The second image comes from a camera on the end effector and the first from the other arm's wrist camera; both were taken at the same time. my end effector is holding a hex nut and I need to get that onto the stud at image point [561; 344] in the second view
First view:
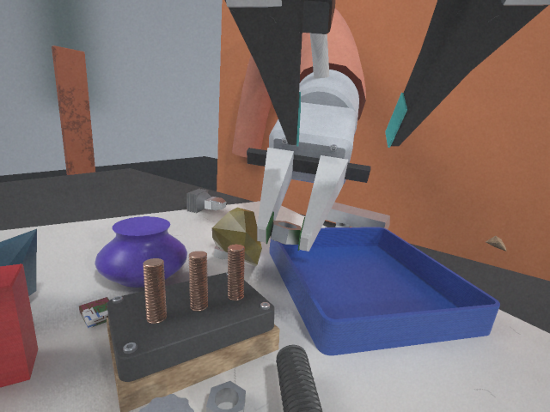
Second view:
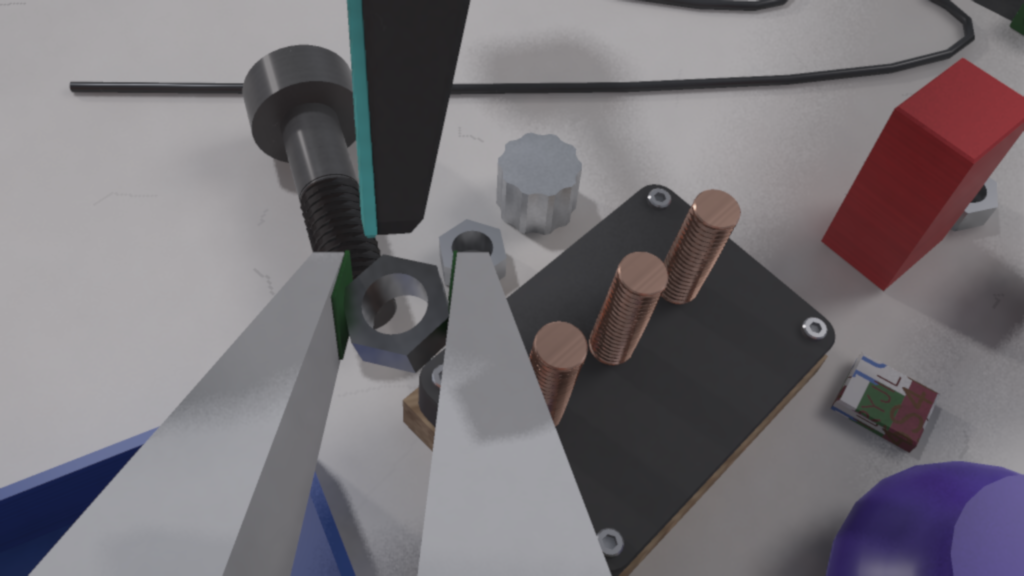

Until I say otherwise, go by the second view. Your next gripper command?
Swing the hex nut's rear end 9° right and 6° to the far side, pivoting on its leading end. Shift the hex nut 27.3 mm right and 4.8 mm to the far side. Then slide it straight on.
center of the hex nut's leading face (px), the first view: (284, 239)
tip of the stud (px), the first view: (236, 247)
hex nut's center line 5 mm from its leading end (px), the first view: (286, 231)
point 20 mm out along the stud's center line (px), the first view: (236, 213)
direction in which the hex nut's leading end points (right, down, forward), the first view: [-0.22, 0.96, 0.18]
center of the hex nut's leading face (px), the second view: (404, 324)
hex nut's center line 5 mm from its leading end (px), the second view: (398, 312)
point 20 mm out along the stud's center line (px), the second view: (580, 289)
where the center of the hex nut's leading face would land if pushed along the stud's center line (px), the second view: (404, 342)
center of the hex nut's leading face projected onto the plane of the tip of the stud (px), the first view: (283, 251)
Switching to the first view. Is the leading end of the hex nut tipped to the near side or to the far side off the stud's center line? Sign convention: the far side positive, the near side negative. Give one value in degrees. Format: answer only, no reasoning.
-2
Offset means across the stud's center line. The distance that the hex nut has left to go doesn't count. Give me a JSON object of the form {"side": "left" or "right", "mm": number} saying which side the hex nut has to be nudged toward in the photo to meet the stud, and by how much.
{"side": "left", "mm": 27.1}
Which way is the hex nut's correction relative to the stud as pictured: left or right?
Left
